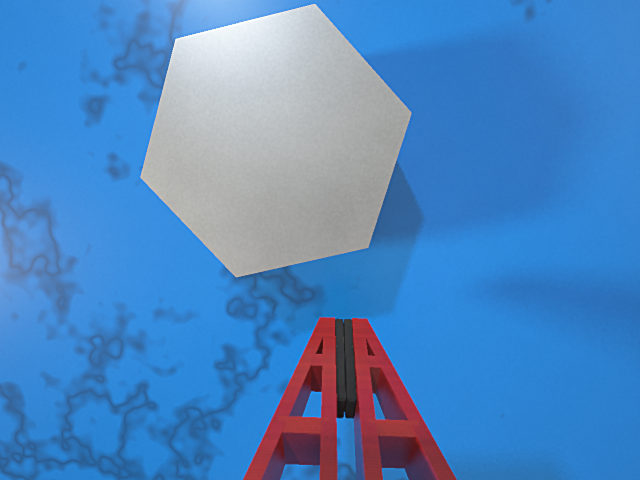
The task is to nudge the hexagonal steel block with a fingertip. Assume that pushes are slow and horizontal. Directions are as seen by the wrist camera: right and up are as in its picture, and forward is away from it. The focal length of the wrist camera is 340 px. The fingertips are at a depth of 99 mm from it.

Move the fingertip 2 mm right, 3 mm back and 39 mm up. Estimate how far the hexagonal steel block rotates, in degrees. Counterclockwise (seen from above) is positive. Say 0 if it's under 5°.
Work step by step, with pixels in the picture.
The push goes from (342, 328) to (352, 193).
In the picture, it goes mostly up.
The center of mass is at (282, 156). Projected to the push's height, it's at (277, 149).
The push's line passes right of the center of mass.
Pushing up, right of the center of mass, turns it counterclockwise.
Answer: 17

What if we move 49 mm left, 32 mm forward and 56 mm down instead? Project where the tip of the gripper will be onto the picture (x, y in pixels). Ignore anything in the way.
(208, 452)

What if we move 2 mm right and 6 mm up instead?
(348, 306)
